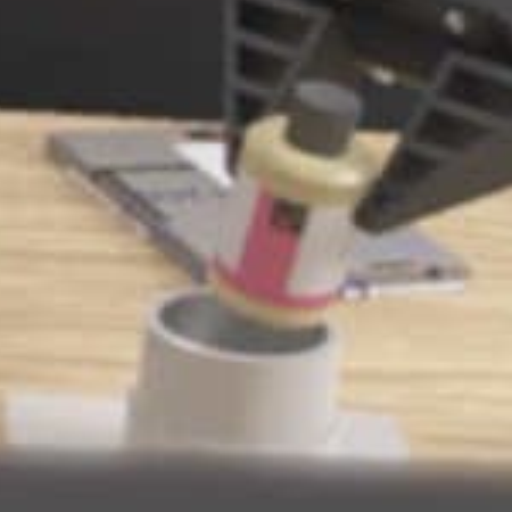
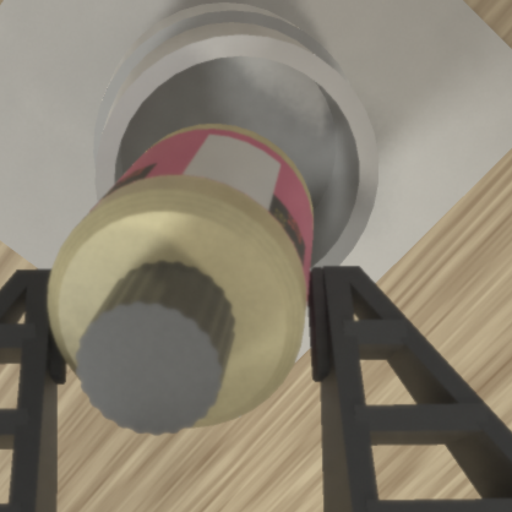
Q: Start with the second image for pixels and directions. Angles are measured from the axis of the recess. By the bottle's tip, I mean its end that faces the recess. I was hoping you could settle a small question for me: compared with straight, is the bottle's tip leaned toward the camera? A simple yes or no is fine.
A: No
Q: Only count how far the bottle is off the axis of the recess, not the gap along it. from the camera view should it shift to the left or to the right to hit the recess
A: to the right
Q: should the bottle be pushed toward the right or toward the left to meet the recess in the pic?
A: toward the right
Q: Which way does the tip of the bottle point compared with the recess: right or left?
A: Right
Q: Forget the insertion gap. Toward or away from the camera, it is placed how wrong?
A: Too far away from the camera
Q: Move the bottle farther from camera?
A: No
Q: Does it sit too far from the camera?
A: Yes.
